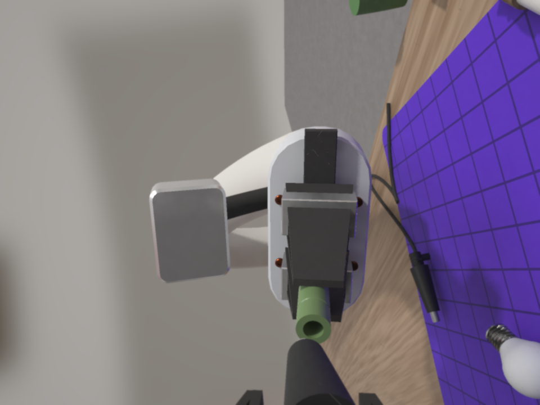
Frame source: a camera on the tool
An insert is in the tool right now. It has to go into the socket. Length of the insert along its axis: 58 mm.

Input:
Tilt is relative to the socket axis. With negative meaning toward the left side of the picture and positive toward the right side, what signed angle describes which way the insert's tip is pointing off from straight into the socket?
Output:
-5.9°
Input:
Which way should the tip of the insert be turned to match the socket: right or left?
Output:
Right
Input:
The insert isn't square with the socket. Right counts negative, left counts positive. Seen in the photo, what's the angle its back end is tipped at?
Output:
-5.9°
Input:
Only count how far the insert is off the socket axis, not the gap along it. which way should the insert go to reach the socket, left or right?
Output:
right
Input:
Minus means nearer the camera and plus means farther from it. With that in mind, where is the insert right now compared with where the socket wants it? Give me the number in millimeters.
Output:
-1.4 mm
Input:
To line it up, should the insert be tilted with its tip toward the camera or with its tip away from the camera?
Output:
Tilt it 19.2° with its tip toward the camera.
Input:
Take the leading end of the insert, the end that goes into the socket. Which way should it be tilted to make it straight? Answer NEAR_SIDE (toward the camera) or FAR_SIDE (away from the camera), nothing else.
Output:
NEAR_SIDE
